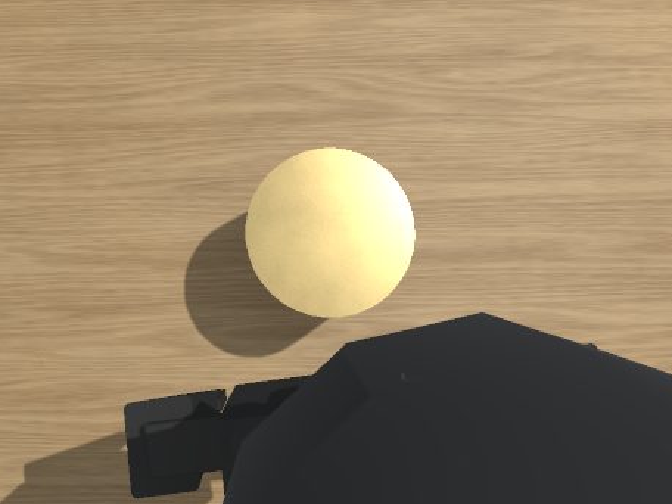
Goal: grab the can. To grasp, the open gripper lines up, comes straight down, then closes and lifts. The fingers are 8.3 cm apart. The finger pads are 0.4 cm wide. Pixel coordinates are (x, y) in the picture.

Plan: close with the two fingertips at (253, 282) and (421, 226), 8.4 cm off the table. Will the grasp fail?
No.
